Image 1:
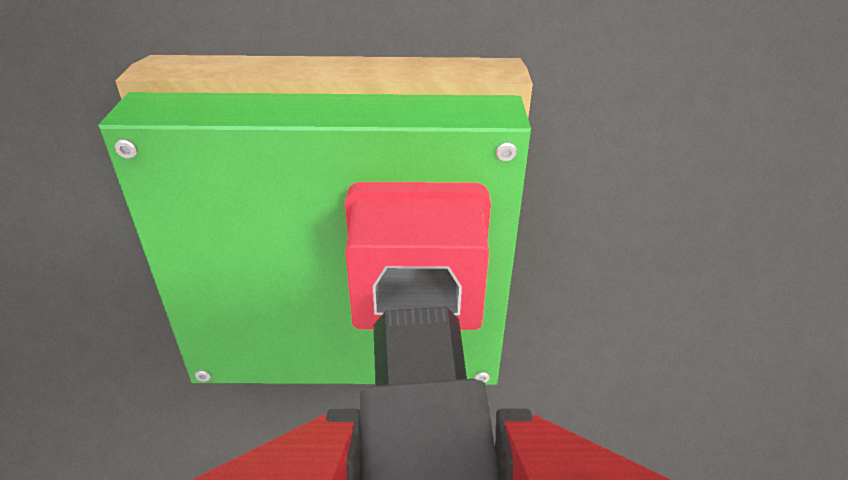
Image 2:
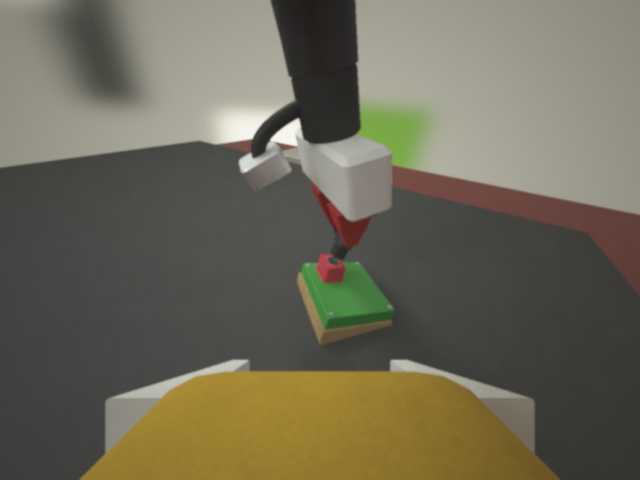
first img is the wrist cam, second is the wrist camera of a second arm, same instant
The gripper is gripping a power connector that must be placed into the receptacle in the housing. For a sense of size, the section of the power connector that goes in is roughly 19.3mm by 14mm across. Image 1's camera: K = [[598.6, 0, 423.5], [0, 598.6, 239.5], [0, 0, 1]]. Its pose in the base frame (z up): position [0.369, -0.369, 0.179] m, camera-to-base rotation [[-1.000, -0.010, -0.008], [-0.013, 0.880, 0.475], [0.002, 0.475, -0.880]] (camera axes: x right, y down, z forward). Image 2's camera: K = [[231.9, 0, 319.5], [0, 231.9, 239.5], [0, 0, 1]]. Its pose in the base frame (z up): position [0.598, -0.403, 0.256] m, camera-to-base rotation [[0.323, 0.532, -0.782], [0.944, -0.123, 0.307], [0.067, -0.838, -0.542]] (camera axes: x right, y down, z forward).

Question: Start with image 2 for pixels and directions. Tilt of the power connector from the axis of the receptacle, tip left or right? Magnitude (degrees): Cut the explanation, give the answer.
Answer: 10 degrees left
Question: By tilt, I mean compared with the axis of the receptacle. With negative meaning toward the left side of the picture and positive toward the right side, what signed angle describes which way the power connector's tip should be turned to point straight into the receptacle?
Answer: +10°
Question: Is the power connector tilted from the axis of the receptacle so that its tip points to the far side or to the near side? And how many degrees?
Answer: 12 degrees to the near side
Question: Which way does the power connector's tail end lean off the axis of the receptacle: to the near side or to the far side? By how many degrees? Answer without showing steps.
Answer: 12 degrees to the far side
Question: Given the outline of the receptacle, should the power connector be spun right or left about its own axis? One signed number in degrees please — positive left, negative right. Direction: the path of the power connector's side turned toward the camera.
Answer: 1
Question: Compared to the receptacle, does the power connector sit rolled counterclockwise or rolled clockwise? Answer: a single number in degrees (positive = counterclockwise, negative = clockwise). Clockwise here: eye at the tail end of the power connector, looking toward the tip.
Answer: 1
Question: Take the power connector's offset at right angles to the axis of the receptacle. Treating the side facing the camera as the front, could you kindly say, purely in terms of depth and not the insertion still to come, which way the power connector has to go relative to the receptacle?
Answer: Toward the front
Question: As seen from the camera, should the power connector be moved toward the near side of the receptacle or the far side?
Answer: near
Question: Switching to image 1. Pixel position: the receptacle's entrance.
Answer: (417, 291)
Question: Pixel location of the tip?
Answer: (416, 323)
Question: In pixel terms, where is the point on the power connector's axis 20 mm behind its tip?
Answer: (423, 409)
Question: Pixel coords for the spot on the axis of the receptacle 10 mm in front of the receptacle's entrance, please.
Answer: (416, 322)
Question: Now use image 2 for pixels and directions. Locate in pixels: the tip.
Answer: (336, 255)
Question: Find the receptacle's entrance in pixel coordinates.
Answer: (333, 260)
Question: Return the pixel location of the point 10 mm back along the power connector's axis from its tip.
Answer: (339, 249)
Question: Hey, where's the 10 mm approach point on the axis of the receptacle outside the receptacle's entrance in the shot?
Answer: (335, 254)
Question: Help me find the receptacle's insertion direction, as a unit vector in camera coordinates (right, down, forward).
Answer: [-0.23, 0.85, 0.48]
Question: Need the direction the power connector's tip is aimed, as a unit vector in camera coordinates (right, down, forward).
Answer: [-0.43, 0.85, 0.30]
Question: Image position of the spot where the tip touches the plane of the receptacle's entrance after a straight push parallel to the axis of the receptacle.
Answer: (334, 260)
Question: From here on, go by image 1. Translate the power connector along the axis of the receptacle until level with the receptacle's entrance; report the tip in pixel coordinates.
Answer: (416, 296)
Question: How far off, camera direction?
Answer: 2 mm too far from the camera.
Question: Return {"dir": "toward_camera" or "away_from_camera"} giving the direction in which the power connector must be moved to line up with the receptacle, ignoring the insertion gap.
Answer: {"dir": "toward_camera"}
